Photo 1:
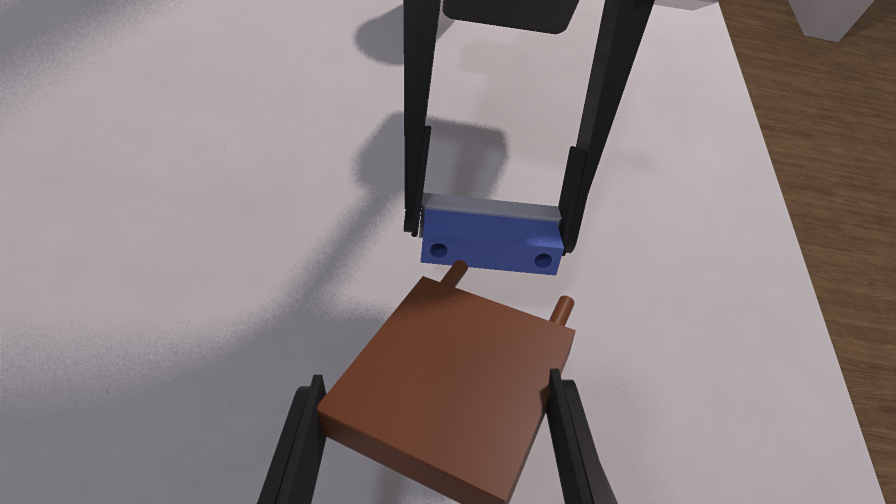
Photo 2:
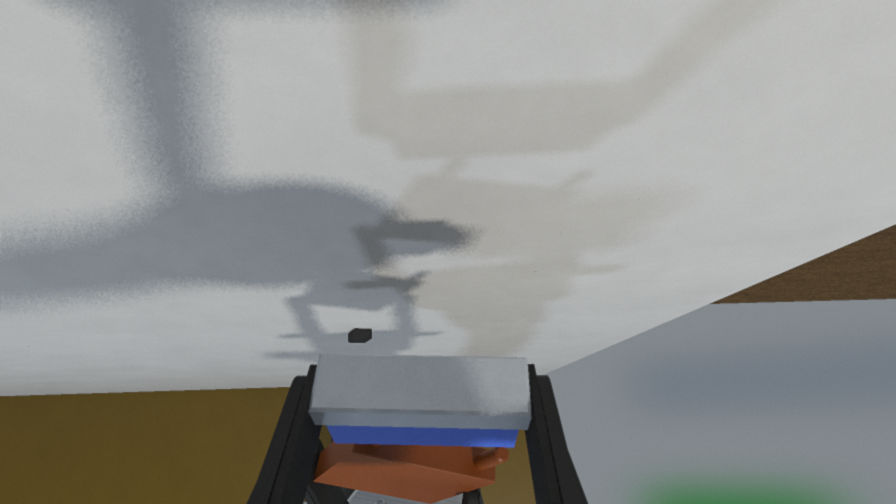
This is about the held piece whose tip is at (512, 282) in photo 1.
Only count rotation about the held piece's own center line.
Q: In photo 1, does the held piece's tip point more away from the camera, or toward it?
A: away
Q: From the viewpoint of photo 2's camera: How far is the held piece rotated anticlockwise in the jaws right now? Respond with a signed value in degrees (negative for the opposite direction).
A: 4
